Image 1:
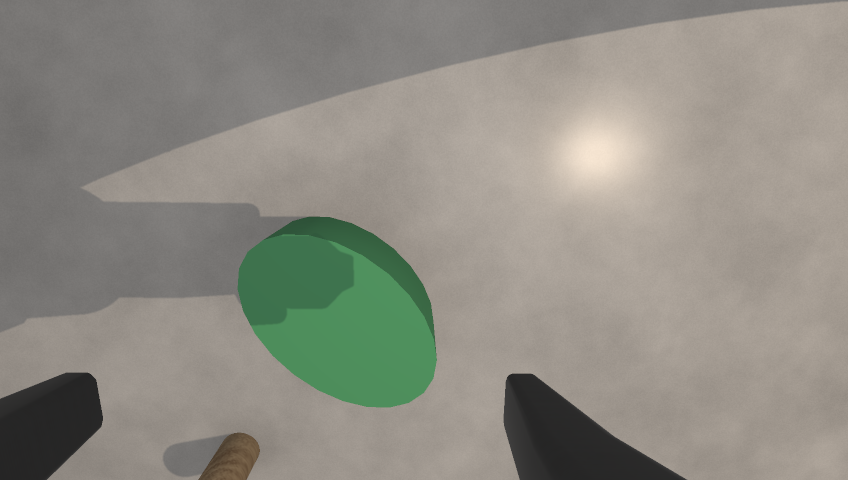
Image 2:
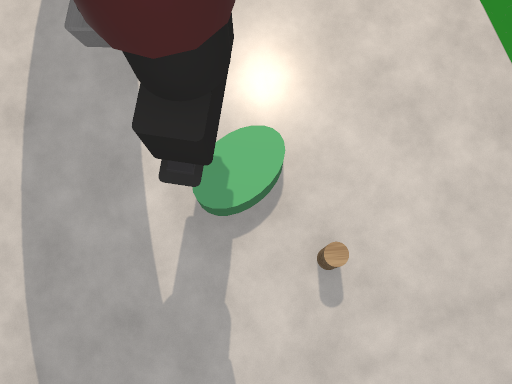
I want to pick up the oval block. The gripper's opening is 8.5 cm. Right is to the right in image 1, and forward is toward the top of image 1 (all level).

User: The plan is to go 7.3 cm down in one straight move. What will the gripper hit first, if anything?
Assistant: Nothing
